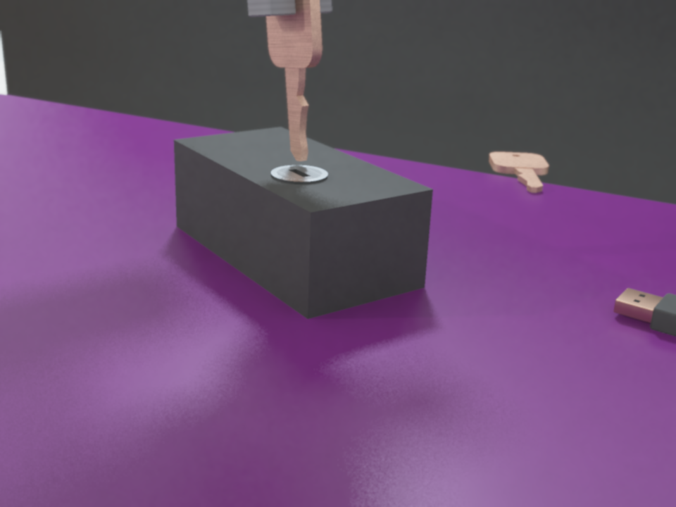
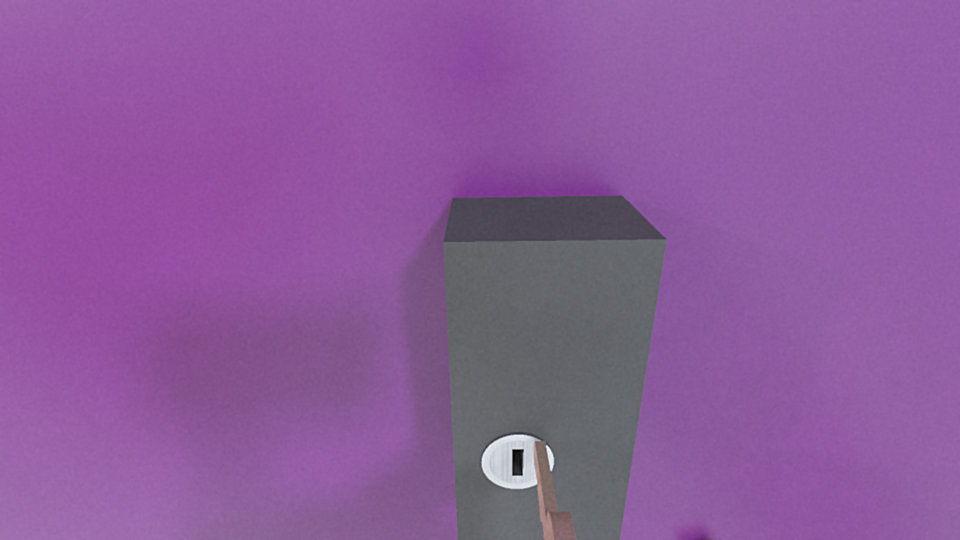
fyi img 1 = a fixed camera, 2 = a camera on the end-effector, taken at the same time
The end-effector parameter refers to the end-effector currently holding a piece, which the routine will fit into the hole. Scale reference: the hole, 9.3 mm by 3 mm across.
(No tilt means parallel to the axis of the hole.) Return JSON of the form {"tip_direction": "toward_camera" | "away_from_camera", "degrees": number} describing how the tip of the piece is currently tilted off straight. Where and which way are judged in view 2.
{"tip_direction": "away_from_camera", "degrees": 8}
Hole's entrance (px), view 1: (299, 173)
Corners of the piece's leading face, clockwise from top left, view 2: (533, 444), (543, 444), (543, 453), (533, 453)
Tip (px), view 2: (538, 448)
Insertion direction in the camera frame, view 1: [-0.04, 0.93, 0.37]
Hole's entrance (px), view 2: (517, 462)
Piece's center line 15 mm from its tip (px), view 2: (545, 493)
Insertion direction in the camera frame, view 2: [0.00, -0.41, 0.91]
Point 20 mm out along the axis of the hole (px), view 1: (300, 112)
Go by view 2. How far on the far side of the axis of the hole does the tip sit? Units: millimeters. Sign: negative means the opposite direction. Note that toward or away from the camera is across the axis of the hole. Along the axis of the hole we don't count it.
-6
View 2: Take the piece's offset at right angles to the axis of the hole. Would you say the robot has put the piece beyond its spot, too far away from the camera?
No
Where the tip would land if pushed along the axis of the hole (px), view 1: (301, 166)
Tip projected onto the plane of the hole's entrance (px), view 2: (537, 443)
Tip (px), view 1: (301, 160)
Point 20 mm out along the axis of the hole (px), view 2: (524, 533)
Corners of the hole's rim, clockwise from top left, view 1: (288, 170), (295, 168), (311, 176), (303, 177)
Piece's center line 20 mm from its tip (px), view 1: (297, 100)
